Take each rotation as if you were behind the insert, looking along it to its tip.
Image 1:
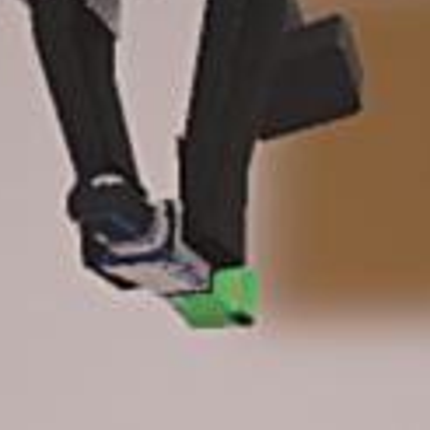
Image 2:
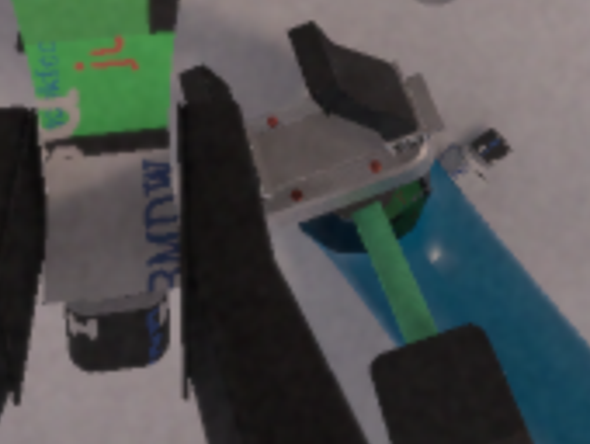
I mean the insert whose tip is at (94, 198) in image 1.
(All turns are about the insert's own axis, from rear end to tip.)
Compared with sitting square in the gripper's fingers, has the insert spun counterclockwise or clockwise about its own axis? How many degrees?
6° counterclockwise

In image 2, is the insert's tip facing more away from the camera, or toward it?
Away

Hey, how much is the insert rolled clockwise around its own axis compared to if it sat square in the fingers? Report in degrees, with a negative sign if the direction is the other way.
-6
